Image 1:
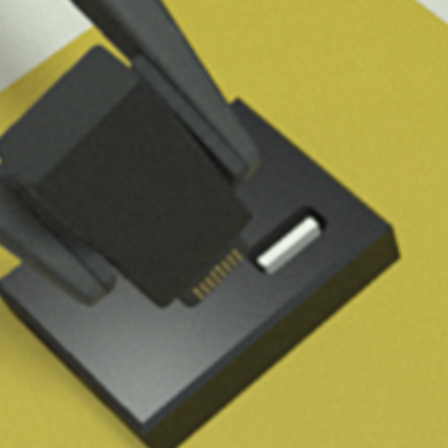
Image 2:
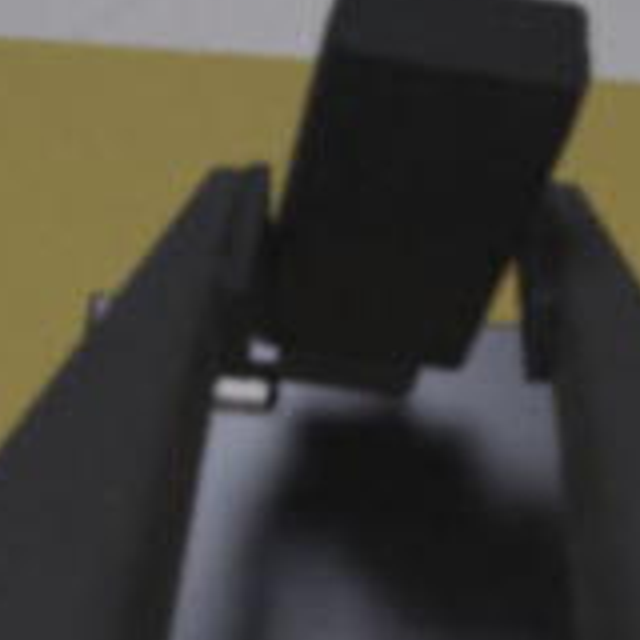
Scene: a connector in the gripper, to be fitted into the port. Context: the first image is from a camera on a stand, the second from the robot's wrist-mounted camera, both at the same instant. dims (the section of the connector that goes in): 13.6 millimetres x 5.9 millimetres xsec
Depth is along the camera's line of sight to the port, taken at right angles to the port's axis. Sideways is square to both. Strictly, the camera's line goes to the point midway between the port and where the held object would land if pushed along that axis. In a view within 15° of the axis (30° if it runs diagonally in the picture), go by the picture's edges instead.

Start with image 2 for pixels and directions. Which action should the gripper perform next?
Swing the connector's tail end 10.4° left, pivoting on its lower end. Move the connector 13.1 mm left and 2.5 mm farther from the camera. Then slide it straight in.
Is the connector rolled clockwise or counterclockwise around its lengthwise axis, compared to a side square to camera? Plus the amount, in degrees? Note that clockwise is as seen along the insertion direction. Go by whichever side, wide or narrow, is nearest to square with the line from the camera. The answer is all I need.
counterclockwise, 14.3°
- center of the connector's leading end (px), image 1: (210, 269)
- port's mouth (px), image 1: (286, 239)
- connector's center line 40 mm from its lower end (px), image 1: (99, 149)
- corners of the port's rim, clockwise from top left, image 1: (241, 255), (306, 201), (332, 223), (266, 277)
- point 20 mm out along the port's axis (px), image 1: (258, 165)
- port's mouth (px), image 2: (210, 383)
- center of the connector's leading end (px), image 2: (345, 365)
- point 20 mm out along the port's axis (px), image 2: (196, 278)
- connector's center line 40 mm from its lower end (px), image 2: (437, 107)
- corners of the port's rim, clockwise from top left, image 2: (145, 350), (283, 360), (277, 417), (135, 406)
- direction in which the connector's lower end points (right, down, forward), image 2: [-0.19, 0.62, 0.76]
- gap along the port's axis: 6.4 mm
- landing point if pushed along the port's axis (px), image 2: (344, 396)
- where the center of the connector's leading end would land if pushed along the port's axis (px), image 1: (221, 290)
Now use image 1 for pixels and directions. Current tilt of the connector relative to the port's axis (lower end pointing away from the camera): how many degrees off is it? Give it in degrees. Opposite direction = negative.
6.2
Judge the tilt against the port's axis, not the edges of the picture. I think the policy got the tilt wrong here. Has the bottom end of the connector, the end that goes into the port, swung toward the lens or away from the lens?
away
